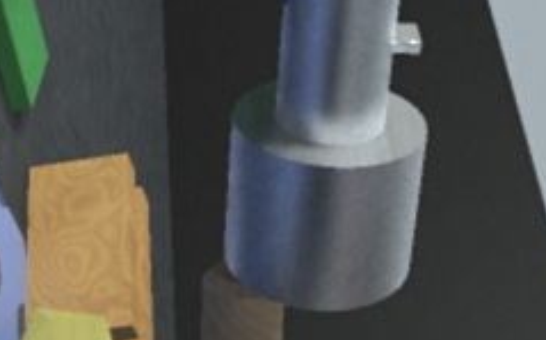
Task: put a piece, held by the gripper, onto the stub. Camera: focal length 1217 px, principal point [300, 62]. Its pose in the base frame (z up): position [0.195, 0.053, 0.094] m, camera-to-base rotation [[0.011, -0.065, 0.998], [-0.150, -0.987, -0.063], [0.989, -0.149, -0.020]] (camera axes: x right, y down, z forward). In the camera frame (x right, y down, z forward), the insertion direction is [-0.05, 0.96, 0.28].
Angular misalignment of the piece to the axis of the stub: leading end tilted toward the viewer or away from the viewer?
away
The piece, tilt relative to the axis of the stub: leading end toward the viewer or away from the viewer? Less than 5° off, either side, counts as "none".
away
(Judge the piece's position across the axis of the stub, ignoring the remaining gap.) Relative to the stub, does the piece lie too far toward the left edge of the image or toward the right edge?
It lies too far toward the right edge.
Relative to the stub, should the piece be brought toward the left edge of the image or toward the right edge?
It should be brought toward the left edge.
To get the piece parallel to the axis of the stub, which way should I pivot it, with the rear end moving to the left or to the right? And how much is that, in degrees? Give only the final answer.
left, 2°
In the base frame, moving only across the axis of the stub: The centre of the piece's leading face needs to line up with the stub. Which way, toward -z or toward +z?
-z
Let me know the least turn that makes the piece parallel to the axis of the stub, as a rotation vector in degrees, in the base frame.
[-2, 1, -8]
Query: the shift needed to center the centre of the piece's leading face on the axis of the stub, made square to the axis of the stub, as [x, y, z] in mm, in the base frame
[-0.7, 1.4, -7.6]
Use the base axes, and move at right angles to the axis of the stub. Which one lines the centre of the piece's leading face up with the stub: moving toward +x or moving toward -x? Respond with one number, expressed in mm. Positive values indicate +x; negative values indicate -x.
-0.7
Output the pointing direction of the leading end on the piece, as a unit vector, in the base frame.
[0.35, -0.91, -0.22]
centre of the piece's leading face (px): [316, 257]
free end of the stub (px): [244, 269]
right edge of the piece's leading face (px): [408, 263]
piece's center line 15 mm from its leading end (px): [328, 133]
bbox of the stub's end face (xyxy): [214, 256, 273, 282]
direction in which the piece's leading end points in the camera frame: [-0.07, 0.91, 0.41]
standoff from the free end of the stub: 1.5 mm
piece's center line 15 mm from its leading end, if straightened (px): [323, 125]
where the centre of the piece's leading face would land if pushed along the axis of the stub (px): [315, 270]
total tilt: 8°
